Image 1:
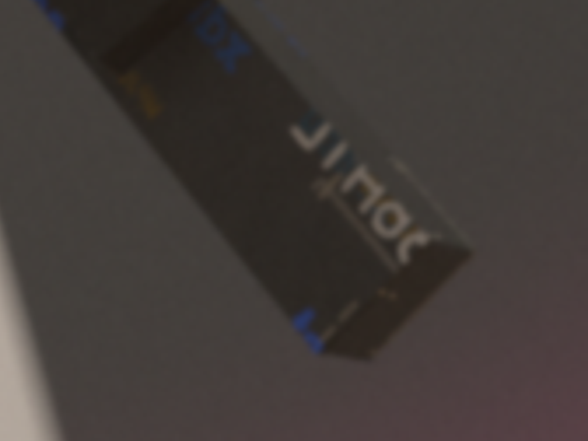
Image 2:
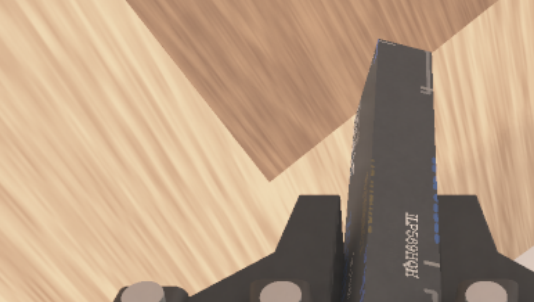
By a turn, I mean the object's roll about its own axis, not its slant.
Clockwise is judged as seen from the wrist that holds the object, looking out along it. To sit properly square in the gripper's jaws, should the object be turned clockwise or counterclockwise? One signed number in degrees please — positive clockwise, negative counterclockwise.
-16
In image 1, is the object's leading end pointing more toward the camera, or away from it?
toward
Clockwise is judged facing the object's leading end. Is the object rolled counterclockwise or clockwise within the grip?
counterclockwise
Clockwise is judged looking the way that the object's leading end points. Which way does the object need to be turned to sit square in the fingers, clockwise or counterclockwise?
counterclockwise
